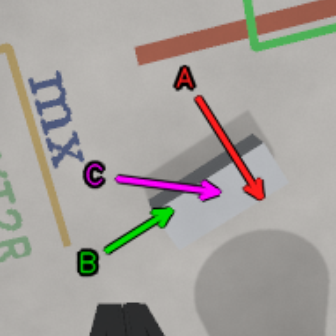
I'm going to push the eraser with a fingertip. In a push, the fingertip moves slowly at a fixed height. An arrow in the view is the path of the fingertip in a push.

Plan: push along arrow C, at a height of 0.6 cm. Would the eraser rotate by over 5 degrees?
Yes
